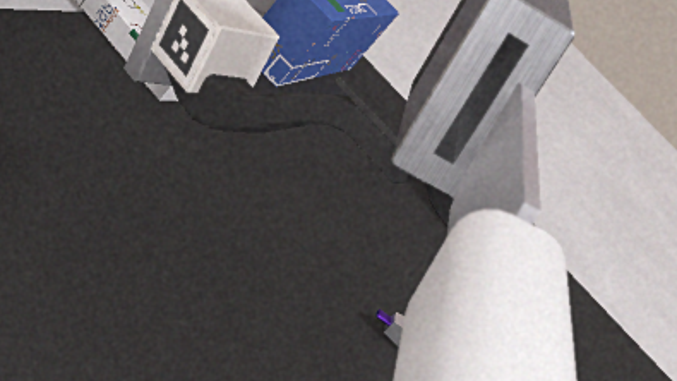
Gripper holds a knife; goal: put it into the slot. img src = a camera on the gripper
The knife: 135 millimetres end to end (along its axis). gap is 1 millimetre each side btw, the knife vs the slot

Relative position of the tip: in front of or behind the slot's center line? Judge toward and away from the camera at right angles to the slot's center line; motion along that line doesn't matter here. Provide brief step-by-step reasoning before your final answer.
Tip at (492, 133), slot at (480, 100)
Gap along the axis ≈ 11.8 mm
Pushed straight in, it lands at (493, 109)
Its miss has a component of 7.4 px away from the viewer
Scale that way ≈ 5.47 px/mm
Offset = 7.4 / 5.47 = 1.4 mm
Answer: behind

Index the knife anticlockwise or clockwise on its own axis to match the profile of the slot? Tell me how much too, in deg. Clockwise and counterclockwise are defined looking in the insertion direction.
3 deg clockwise

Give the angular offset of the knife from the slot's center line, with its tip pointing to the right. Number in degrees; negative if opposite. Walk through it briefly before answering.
Tip at (492, 133)
50 mm back along its center line: (484, 280)
If it were straight, that would be at (483, 280)
The difference has a component of 0.9 px to the right
At about 8.15 px/mm, that's 0.9 / 8.15 = 0.1 mm
Its rear end leans asin(0.1 / 50) = 0° that way
Answer: 0

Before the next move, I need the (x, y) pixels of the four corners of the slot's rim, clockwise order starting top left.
(508, 32), (529, 44), (453, 164), (433, 153)

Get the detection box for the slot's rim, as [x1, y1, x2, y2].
[433, 32, 529, 164]

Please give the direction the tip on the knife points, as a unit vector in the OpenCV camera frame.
[0.00, -0.47, 0.88]
